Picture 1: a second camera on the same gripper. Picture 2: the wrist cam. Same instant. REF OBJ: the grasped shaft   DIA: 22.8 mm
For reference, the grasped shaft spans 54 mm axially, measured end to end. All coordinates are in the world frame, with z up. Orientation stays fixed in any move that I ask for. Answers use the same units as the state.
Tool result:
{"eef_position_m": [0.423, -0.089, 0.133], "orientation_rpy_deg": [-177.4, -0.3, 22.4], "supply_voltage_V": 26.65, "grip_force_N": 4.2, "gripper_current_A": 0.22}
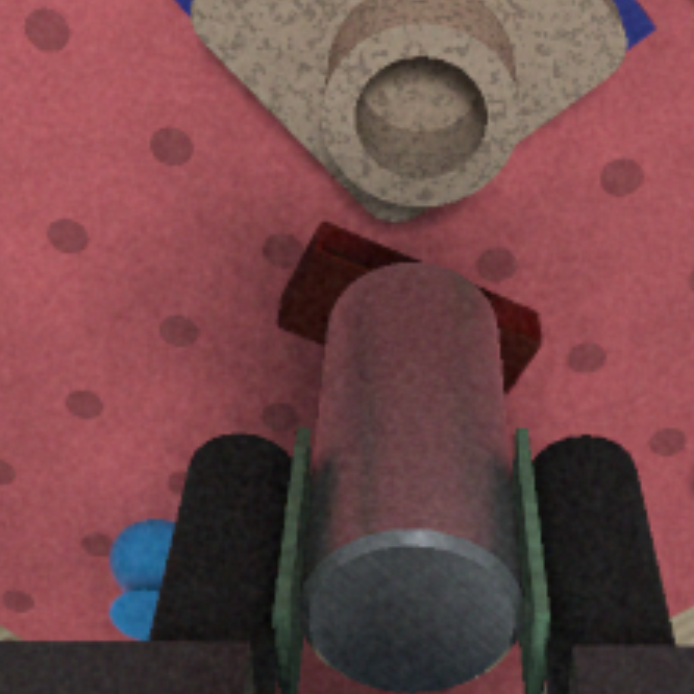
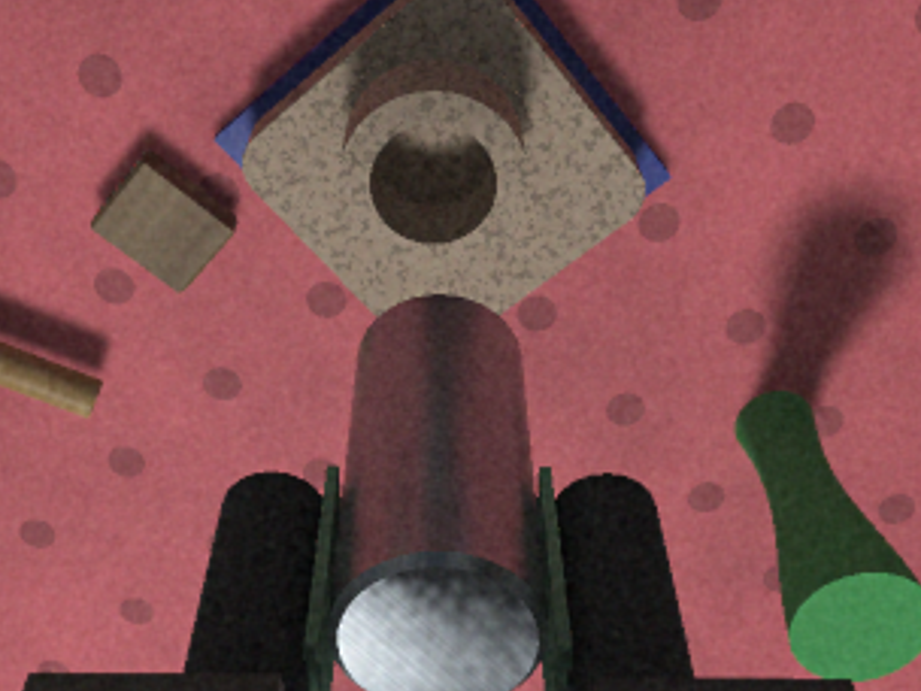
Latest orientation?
[-177.4, -0.3, 22.4]

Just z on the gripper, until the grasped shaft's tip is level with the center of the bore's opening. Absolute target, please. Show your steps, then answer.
Now at [0.423, -0.089, 0.133]
Move by [0.000, 0.000, -0.065]
x: 0.423 + 0.000 = 0.423
y: -0.089 + 0.000 = -0.089
z: 0.133 - 0.065 = 0.068
Final answer: [0.423, -0.089, 0.068]
